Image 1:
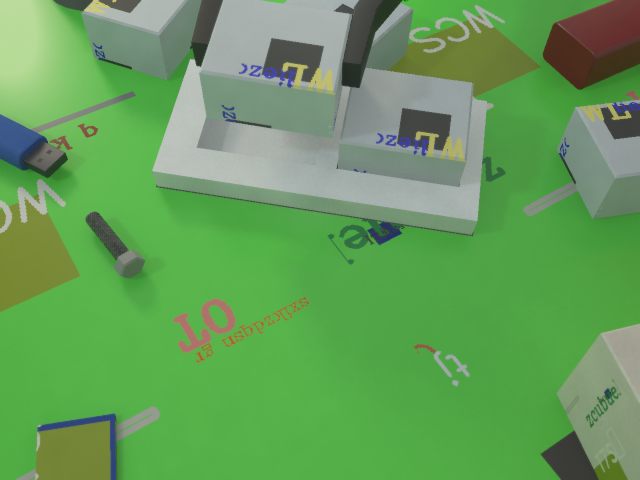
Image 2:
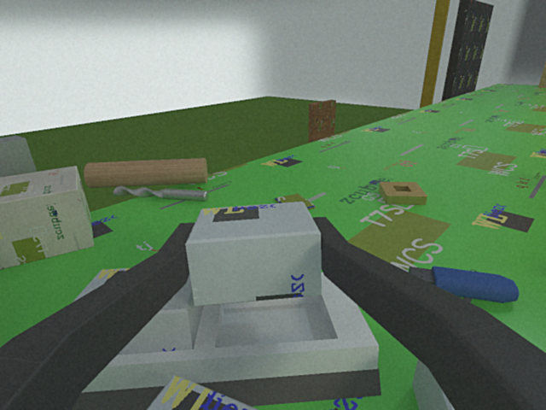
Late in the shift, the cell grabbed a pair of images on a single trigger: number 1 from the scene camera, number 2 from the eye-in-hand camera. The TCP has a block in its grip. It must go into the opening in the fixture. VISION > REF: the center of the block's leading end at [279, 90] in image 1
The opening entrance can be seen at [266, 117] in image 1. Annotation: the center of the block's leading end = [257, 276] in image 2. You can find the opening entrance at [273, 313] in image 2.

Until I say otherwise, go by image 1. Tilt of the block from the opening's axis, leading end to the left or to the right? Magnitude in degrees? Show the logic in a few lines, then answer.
Leading end at [279, 90]
20 mm back along its center line: [278, 54]
If it were straight, that would be at [277, 53]
The difference has a component of 1.3 px to the right
At about 2.78 px/mm, that's 1.3 / 2.78 = 0.5 mm
Its tail end leans asin(0.5 / 20) = 1° that way, so its leading end points to the left
So: 1° left
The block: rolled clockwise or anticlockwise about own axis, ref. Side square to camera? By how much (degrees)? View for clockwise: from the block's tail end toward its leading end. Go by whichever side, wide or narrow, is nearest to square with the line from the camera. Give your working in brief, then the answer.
Across its leading end, its midline runs from [221, 81] to [337, 99]
Square to the camera, that would run from [219, 91] to [338, 89]
So it's rolled about 13° clockwise
So: 13° clockwise
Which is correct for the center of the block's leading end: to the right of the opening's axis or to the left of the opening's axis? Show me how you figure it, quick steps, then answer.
Leading end at [279, 90], opening at [266, 117]
Gap along the axis ≈ 18.5 mm
Pushed straight in, it lands at [281, 120]
Its miss has a component of 14.9 px to the right
Scale that way ≈ 2.46 px/mm
Offset = 14.9 / 2.46 = 6.1 mm
So: Right
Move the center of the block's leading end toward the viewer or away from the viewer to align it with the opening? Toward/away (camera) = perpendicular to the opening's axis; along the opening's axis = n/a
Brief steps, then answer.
Image 1: leading end at [279, 90], opening at [266, 117]
Image 2: leading end at [257, 276], opening at [273, 313]
Let g be the gap along the axis, d the offset away from image 1's camera, and s the offset to the right in image 1
s ≈ 6.1 mm
In image 1 it looks 10.0 mm out along the axis: 0.61 g + 0.79 d - 0.01 s = 10.0
In image 2 it looks 15.0 mm out along the axis: 0.82 g - 0.55 d - 0.18 s = 15.0
Solving: g = 18.6 mm, d = -1.6 mm
So: Away
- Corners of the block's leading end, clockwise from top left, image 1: [231, 46], [345, 64], [330, 137], [209, 118]
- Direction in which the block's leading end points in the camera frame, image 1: [-0.03, 0.47, 0.88]
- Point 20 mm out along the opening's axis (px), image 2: [272, 272]
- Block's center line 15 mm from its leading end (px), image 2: [255, 244]
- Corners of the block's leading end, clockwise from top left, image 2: [209, 261], [303, 254], [318, 295], [197, 306]
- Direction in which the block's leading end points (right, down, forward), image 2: [0.06, 0.95, 0.30]
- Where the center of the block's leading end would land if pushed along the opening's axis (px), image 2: [259, 314]
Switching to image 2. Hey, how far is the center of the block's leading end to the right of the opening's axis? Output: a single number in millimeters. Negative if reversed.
-6.3
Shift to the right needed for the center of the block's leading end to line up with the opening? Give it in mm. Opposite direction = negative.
6.3
